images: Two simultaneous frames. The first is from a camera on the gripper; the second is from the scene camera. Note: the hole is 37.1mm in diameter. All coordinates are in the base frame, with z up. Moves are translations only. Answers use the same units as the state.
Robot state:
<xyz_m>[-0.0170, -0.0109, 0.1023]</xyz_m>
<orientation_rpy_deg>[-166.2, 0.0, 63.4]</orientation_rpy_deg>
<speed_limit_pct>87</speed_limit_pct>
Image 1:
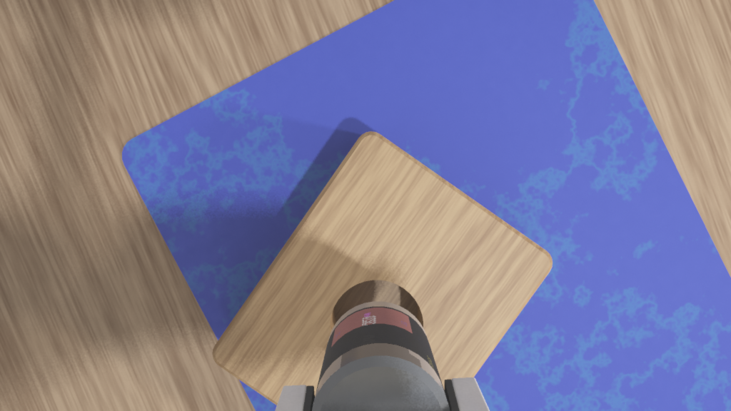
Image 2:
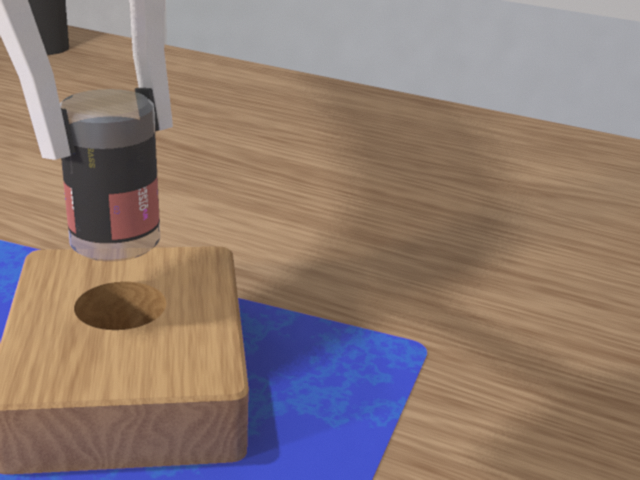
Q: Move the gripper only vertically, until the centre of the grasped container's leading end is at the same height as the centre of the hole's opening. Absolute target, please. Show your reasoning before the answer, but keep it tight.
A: Now at [-0.0170, -0.0109, 0.1023]
Move by [0.0000, 0.0000, -0.0286]
x: -0.0170 + 0.0000 = -0.0170
y: -0.0109 + 0.0000 = -0.0109
z: 0.1023 - 0.0286 = 0.0737
So: [-0.0170, -0.0109, 0.0737]
